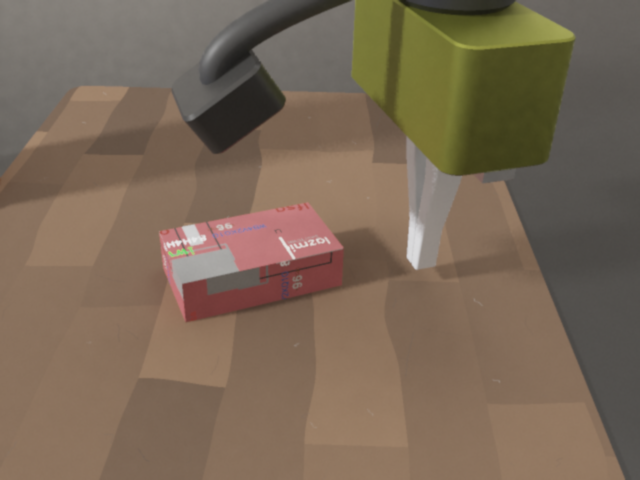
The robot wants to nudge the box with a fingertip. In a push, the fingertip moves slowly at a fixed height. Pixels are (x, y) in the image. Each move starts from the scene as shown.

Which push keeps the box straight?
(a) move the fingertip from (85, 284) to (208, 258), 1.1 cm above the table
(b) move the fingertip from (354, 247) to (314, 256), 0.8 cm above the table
(b)

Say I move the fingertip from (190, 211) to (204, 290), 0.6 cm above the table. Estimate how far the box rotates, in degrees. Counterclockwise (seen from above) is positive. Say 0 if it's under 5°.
42

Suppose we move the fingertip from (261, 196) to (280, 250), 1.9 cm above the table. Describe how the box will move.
It slides, and turns clockwise by about 35° (seen from above).

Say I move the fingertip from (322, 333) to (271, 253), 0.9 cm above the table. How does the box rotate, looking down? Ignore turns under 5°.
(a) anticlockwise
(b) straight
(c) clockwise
a

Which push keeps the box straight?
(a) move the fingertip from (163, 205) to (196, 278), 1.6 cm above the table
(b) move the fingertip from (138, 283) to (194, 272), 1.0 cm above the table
(b)

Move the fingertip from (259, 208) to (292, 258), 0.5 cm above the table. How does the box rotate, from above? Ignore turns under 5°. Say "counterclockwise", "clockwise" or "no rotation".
clockwise

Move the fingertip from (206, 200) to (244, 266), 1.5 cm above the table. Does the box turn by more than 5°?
Yes.

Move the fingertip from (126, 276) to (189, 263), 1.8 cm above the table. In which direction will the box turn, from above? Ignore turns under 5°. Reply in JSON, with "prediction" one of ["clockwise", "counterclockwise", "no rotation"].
{"prediction": "no rotation"}

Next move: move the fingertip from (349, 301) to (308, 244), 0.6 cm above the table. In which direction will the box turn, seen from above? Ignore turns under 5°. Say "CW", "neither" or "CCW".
CCW

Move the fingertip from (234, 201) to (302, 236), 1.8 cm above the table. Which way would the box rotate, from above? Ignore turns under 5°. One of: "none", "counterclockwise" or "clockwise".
clockwise

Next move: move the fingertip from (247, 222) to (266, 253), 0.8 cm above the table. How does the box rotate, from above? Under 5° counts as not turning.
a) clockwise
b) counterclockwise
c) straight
a

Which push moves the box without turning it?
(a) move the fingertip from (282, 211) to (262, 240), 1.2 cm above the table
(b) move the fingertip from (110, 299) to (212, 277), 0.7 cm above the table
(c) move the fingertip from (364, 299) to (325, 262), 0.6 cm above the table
(b)
